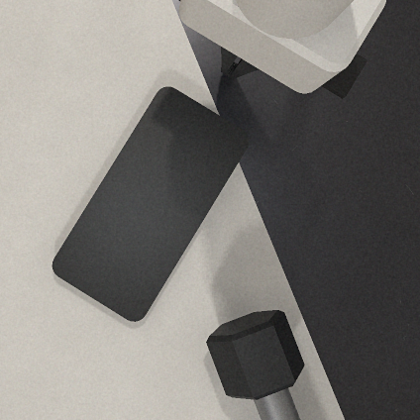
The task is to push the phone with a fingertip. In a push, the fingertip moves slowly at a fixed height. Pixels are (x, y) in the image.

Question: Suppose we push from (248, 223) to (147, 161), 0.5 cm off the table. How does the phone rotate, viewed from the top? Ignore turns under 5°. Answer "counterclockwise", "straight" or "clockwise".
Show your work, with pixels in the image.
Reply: In the image, it goes mostly left.
The center of mass is at (151, 203).
The push's line passes above the center of mass.
Pushing left, above the center of mass, turns it counterclockwise.
Answer: counterclockwise
